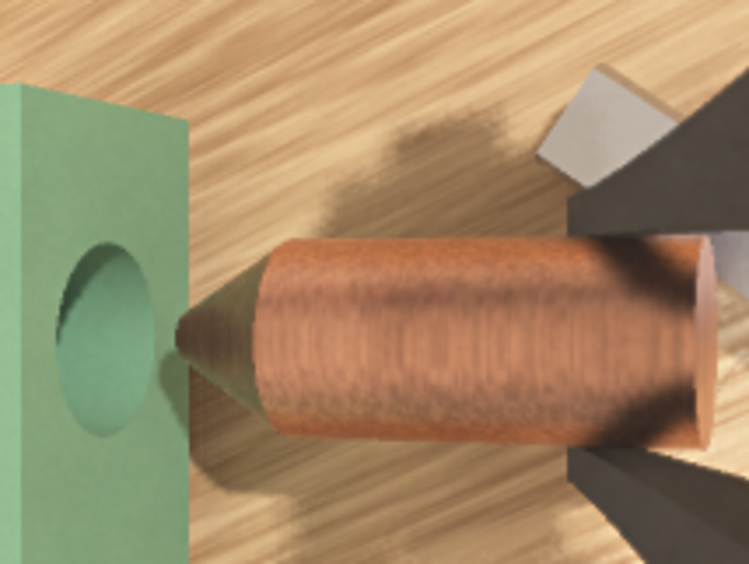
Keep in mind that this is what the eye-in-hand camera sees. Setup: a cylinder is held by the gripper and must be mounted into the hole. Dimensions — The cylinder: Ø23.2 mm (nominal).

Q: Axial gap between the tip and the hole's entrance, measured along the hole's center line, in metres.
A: 0.0096 m
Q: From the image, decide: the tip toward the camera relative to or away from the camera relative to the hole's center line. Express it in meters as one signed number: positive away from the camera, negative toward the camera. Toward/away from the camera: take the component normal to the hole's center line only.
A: 0.0012
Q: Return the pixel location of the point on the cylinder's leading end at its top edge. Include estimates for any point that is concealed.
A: (186, 312)
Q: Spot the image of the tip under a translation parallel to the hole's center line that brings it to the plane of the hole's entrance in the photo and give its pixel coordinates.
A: (113, 335)
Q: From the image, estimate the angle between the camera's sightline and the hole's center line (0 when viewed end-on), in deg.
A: 61
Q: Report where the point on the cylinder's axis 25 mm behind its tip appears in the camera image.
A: (384, 338)
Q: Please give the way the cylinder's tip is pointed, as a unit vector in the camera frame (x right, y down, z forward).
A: [-0.96, 0.00, 0.27]
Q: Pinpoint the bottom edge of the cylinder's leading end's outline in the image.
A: (185, 359)
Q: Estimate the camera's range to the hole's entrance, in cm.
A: 17.8 cm
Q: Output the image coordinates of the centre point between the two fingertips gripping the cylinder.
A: (586, 338)
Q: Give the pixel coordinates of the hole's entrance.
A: (108, 339)
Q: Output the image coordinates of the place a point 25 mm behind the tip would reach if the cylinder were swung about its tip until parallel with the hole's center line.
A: (384, 339)
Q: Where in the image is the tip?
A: (185, 336)
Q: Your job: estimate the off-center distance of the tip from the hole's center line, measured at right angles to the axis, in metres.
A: 0.0013
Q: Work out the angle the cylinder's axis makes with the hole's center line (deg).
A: 0
